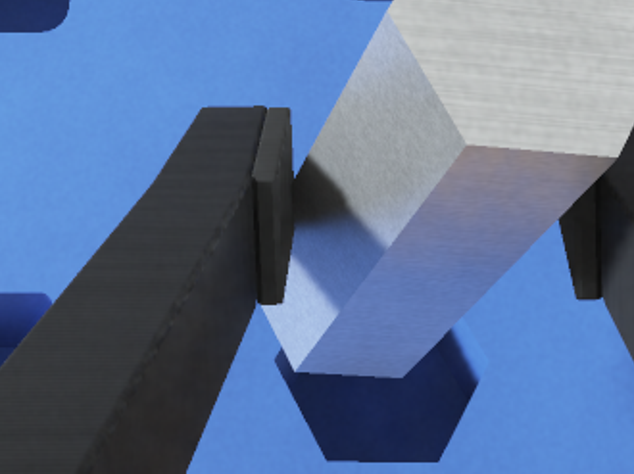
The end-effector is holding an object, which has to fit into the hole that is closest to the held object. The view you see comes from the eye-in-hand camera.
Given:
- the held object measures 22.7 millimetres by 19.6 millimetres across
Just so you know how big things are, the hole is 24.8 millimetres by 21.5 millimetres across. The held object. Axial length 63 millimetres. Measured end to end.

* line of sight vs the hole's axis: 14°

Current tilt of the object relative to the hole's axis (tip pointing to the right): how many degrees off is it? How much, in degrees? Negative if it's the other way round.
-12

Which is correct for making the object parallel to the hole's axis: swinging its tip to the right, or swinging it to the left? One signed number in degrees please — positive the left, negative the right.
-12

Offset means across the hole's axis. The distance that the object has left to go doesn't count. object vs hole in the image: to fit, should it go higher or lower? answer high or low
low

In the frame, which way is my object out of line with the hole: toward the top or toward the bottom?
top
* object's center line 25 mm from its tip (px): (407, 197)

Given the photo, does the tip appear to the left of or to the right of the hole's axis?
left

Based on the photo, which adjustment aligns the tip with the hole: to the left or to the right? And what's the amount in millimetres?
4.0 mm right
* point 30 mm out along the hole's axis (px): (390, 281)

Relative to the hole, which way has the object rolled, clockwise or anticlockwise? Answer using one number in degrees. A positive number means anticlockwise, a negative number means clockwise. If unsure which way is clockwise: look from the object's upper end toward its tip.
0
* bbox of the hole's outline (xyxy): [280, 266, 483, 462]
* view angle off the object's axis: 21°
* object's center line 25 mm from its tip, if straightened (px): (351, 196)
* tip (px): (348, 278)
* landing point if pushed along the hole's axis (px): (346, 329)
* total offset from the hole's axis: 5.3 mm
